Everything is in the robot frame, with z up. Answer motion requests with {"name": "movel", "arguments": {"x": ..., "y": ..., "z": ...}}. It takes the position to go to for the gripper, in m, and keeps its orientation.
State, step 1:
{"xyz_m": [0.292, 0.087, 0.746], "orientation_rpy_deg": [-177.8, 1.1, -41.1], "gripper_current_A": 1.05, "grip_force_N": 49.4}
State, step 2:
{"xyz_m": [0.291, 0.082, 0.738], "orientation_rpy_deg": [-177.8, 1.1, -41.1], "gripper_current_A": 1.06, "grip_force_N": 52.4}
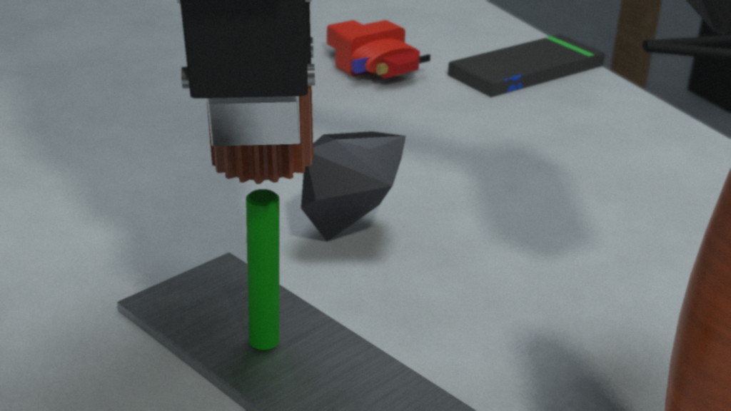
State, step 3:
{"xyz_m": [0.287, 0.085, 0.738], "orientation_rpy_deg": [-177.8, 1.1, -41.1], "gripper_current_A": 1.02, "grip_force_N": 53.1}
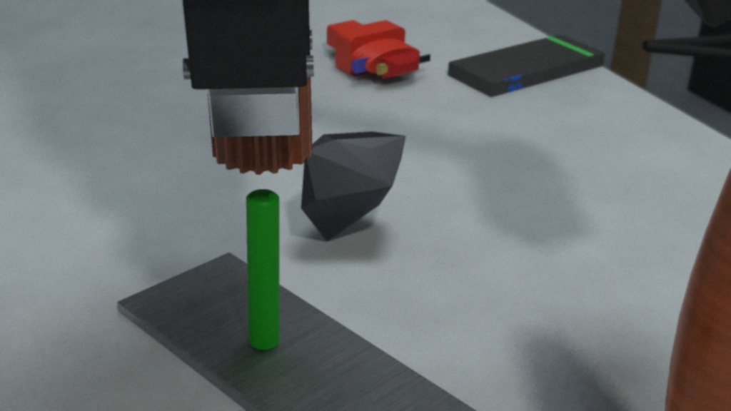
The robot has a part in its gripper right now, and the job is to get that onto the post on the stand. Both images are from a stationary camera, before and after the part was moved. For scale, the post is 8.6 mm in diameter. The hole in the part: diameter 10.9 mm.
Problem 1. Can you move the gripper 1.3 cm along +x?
{"name": "movel", "arguments": {"x": 0.300, "y": 0.085, "z": 0.738}}
